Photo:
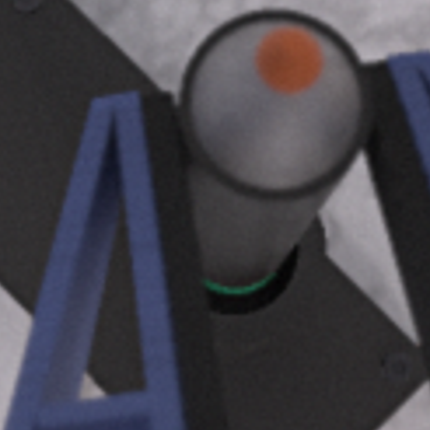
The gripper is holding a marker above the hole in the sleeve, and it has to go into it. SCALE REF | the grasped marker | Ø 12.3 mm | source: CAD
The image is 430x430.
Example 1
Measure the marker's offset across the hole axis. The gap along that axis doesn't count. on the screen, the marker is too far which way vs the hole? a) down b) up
b

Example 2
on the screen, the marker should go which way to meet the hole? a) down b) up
a
